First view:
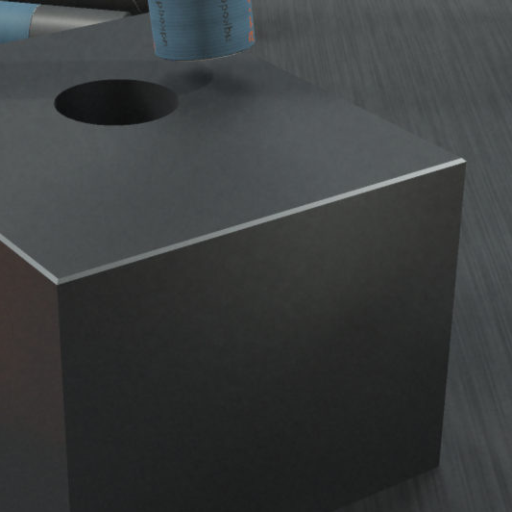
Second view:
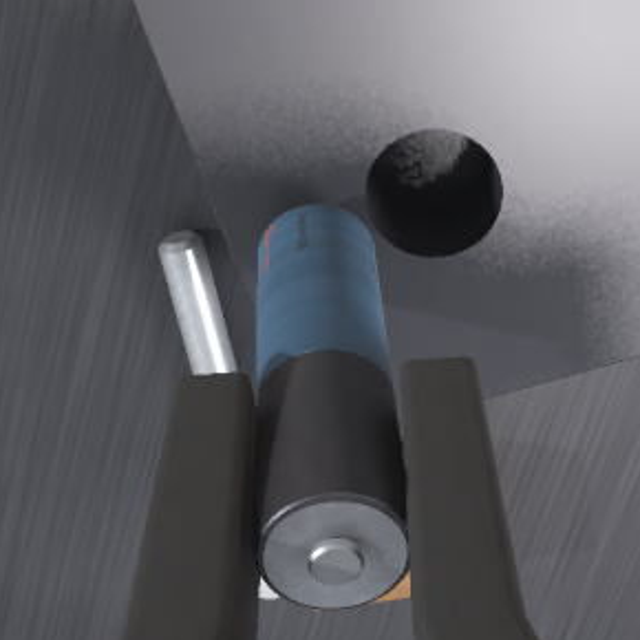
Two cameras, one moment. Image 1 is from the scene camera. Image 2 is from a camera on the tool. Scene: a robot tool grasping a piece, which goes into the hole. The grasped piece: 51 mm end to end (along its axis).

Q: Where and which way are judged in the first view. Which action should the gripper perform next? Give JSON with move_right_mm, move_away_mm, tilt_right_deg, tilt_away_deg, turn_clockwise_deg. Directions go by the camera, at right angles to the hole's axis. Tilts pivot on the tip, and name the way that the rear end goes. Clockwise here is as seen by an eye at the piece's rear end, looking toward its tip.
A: {"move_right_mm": -12.5, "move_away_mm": -9.6, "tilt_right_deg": 7, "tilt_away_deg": -7, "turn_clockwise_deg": 0}
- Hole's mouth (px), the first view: (116, 101)
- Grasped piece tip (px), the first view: (205, 49)
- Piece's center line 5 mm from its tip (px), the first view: (201, 14)
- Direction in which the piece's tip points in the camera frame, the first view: [0.11, 0.91, 0.41]
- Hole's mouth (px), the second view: (433, 194)
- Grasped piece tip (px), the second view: (316, 252)
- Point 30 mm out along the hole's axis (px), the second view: (444, 301)
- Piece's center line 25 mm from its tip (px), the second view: (324, 380)
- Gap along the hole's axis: 3.9 mm
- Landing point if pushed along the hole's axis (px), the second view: (317, 240)
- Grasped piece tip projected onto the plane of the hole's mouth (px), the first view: (205, 75)

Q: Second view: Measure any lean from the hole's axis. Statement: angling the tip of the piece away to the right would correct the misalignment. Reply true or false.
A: true
